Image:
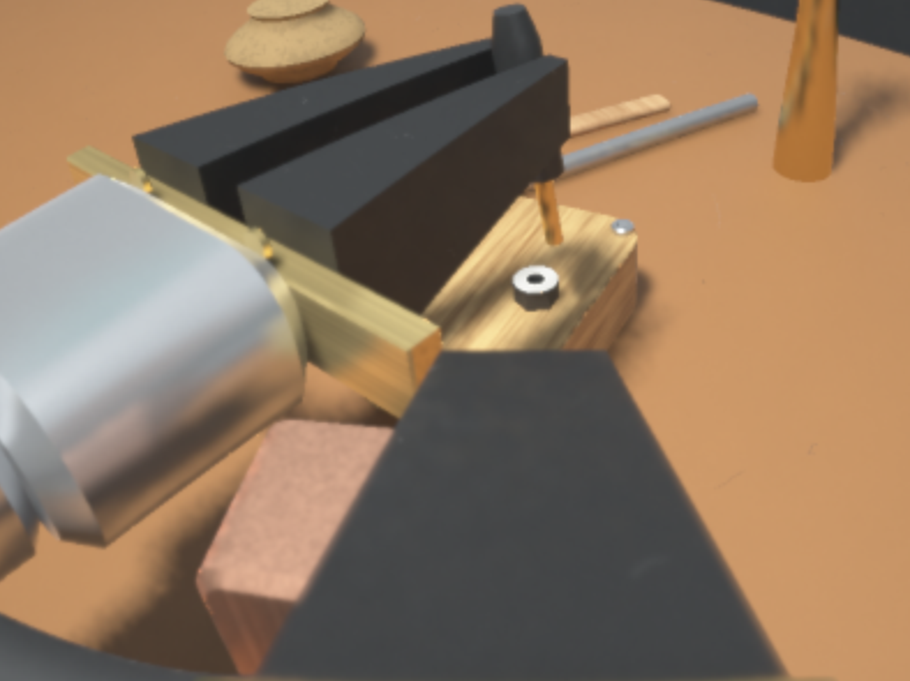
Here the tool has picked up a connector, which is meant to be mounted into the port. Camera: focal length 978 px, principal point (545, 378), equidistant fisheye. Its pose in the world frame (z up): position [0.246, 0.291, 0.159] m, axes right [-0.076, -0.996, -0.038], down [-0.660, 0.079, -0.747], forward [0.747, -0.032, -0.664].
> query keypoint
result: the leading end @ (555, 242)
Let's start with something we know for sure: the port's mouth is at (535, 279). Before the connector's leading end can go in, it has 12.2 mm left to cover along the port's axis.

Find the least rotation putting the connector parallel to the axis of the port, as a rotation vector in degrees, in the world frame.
[7, -2, 0]
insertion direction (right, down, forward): [0.04, 0.75, 0.66]
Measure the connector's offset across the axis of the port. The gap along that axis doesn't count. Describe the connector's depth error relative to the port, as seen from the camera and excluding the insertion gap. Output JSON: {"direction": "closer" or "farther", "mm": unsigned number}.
{"direction": "closer", "mm": 3}
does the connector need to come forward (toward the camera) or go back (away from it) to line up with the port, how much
back, 3 mm
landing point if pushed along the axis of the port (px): (556, 286)
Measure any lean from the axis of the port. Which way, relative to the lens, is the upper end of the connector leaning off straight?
Away from the lens
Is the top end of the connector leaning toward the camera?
No
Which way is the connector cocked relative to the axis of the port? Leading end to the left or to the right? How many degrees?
right, 7°
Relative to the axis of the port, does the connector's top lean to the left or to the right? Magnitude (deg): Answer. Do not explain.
left, 7°
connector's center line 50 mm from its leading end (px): (513, 32)
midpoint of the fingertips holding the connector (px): (532, 84)
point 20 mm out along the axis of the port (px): (531, 205)
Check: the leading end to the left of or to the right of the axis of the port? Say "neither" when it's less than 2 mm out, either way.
right
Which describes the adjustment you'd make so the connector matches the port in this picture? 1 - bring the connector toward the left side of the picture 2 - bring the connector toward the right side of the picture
1
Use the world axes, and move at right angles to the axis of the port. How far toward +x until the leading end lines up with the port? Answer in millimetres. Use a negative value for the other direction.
4
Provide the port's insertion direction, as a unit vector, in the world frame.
[0.00, 0.00, -1.00]
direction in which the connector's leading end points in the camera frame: [0.17, 0.76, 0.63]
